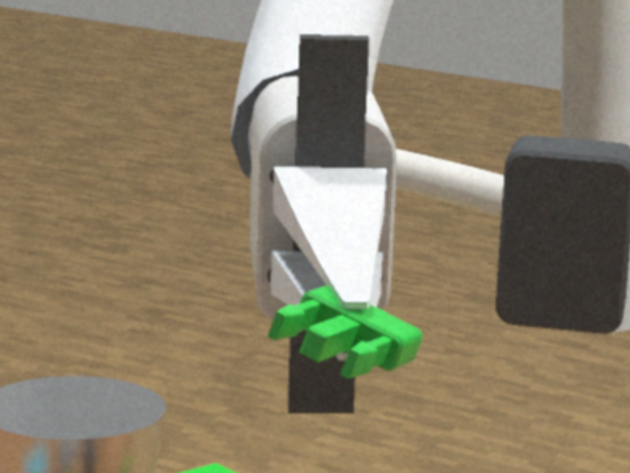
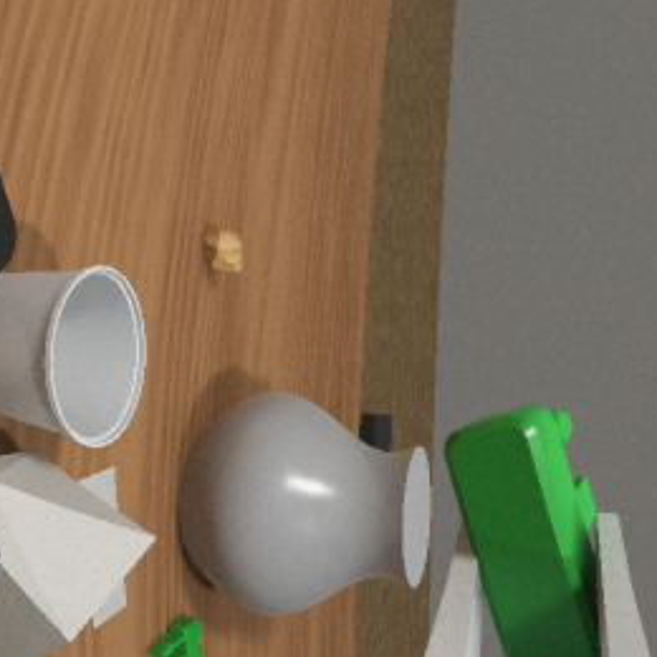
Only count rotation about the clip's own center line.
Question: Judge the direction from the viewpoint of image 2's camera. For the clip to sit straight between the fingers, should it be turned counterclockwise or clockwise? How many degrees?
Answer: 16 degrees clockwise
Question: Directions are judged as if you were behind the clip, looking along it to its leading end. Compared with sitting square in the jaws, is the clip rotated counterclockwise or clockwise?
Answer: Counterclockwise
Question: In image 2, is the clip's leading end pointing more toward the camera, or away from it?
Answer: Away
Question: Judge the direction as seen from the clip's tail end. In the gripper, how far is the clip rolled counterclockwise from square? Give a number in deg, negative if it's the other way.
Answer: 16
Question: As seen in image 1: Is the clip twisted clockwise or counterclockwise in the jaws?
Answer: Clockwise
